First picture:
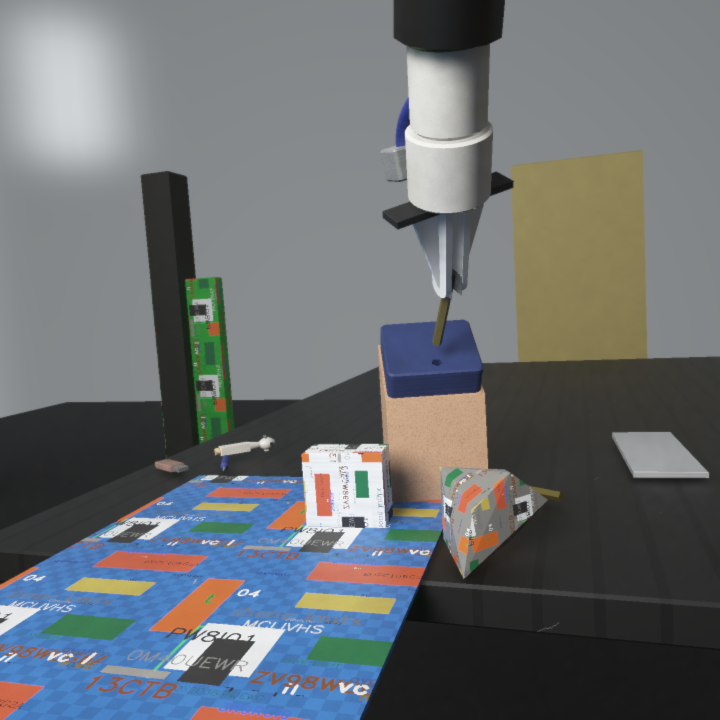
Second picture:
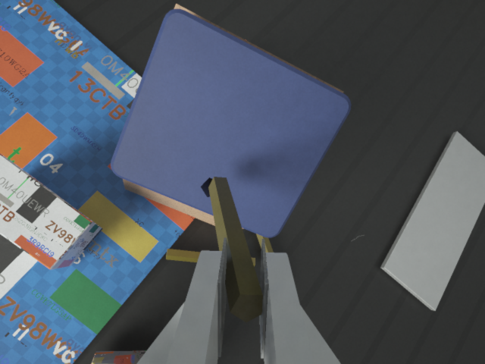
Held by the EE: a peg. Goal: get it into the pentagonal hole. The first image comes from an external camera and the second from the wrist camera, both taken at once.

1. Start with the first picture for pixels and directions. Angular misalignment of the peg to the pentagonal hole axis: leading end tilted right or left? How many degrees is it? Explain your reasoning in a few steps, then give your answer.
Leading end at [436, 343]
30 mm back along its center line: [443, 313]
If it were straight, that would be at [438, 313]
The difference has a component of 4.6 px right
At about 1.28 px/mm, that's 4.6 / 1.28 = 3.6 mm
Its rear end leans asin(3.6 / 30) = 7° that way, so its leading end points left
So: 7° left
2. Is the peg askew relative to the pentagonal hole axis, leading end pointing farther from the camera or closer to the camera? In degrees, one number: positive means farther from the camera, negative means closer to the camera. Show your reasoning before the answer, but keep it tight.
Leading end at [436, 343]
30 mm back along its center line: [443, 313]
If it were straight, that would be at [438, 313]
The difference has a component of 0.8 px farther from the camera
At about 0.75 px/mm, that's 0.8 / 0.75 = 1.1 mm
Its rear end leans asin(1.1 / 30) = 2° that way, so its leading end points closer to the camera
So: -2
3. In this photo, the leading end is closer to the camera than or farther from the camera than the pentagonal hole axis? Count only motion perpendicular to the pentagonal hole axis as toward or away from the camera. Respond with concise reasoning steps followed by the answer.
The first picture: leading end at [436, 343], pentagonal hole at [437, 362]
The second picture: leading end at [219, 185], pentagonal hole at [211, 187]
Let g be the gap along the axis, d the offset away from the first picture's camera, and s the offset to the right in the first picture
s ≈ -1.1 mm
In the first picture it looks 15.5 mm out along the axis: 0.77 g + 0.64 d = 15.5
In the second picture it looks -1.3 mm out along the axis: 0.37 g - 0.81 d + 0.45 s = -1.3
Solving: g = 14.0 mm, d = 7.4 mm
So: farther
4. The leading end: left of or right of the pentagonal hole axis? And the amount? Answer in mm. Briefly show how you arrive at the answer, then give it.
Leading end at [436, 343], pentagonal hole at [437, 362]
Gap along the axis ≈ 14.1 mm
Pushed straight in, it lands at [436, 356]
Its miss has a component of 1.3 px left
Scale that way ≈ 1.22 px/mm
Offset = 1.3 / 1.22 = 1.1 mm
So: 1.1 mm left
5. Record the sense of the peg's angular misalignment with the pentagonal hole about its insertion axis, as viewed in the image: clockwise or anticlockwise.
anticlockwise
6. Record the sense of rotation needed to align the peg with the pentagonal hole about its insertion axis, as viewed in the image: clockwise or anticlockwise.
clockwise
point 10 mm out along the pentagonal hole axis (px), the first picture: [437, 353]
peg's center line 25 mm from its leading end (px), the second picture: [226, 216]
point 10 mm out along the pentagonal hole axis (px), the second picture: [210, 197]
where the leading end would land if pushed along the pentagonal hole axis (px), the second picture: [219, 173]
